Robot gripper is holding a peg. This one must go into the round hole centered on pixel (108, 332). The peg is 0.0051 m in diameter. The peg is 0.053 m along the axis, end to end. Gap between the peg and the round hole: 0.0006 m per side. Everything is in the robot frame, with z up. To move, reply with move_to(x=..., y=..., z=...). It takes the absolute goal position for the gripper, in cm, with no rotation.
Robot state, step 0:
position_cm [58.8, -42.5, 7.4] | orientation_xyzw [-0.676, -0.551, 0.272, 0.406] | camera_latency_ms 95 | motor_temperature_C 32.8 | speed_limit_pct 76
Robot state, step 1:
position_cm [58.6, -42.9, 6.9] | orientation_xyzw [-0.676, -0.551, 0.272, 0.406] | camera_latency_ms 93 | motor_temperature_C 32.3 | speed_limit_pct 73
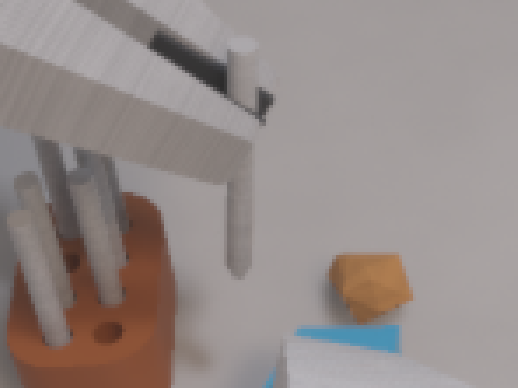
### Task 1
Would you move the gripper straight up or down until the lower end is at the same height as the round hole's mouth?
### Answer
move_to(x=58.6, y=-42.9, z=5.5)

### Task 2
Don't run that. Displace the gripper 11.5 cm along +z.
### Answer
move_to(x=58.6, y=-42.9, z=18.4)

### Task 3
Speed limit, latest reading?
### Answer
73%
